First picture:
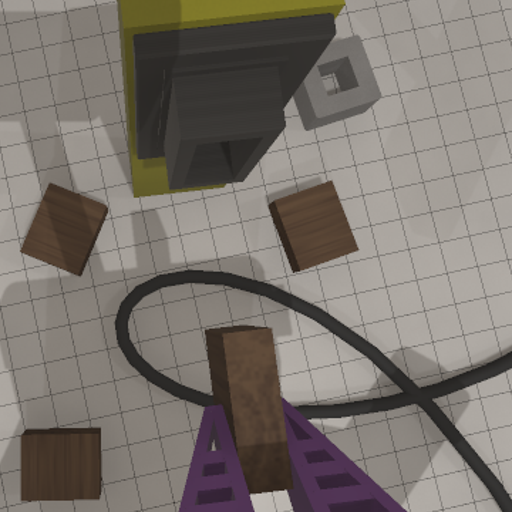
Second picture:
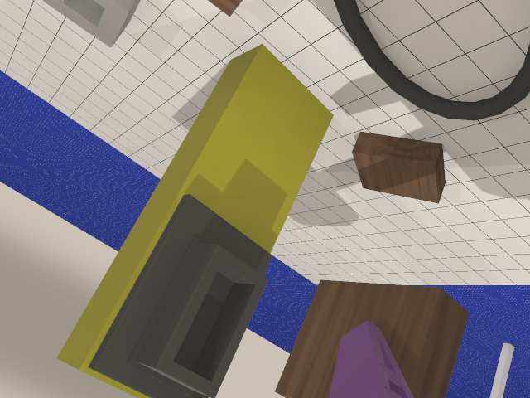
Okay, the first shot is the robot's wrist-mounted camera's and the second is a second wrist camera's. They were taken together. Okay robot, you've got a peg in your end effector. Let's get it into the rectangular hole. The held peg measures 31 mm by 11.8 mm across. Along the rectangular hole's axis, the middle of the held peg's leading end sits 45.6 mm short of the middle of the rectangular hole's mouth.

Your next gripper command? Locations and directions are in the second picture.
It's lined up and straight, so push it straight in.
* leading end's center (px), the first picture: (234, 328)
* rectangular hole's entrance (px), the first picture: (218, 164)
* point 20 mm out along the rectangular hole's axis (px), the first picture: (227, 235)
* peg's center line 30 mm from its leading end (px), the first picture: (248, 440)
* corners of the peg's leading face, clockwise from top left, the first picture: (204, 329), (243, 324), (271, 327), (222, 333)
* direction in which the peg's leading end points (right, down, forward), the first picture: [-0.12, -0.99, 0.06]
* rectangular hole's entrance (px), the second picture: (217, 320)
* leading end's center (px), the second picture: (313, 343)
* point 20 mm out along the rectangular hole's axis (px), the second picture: (252, 327)
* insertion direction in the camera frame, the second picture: [-0.61, 0.08, 0.79]
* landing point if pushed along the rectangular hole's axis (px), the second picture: (219, 324)
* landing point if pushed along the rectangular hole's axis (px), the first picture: (212, 164)

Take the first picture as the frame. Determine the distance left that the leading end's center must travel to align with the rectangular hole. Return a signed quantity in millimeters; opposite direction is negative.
-1.4

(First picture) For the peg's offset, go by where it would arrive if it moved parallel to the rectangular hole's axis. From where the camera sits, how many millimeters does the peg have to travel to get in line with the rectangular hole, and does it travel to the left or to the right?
1.4 mm, to the right
